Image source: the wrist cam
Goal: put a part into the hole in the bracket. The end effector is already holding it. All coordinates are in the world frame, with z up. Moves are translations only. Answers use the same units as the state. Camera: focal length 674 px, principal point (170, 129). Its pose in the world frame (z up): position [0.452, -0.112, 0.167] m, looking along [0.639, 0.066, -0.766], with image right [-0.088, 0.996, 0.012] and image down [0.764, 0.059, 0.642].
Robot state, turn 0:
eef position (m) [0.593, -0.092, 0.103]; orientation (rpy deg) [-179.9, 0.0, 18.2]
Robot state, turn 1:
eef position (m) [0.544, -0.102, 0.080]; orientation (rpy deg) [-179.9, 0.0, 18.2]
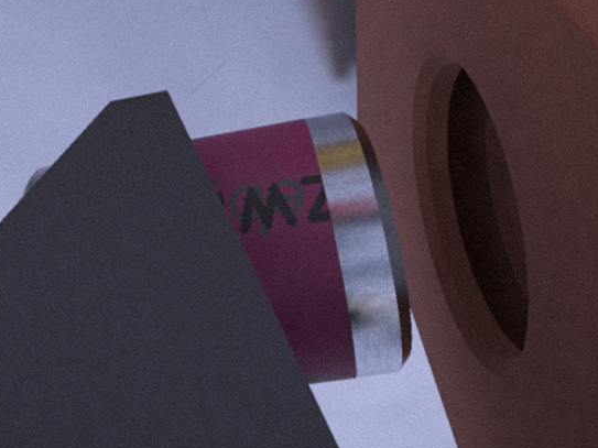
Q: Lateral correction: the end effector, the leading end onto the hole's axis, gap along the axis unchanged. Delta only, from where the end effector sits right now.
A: [-0.003, -0.001, -0.001]
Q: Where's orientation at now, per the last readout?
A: [-179.9, 0.0, 18.2]
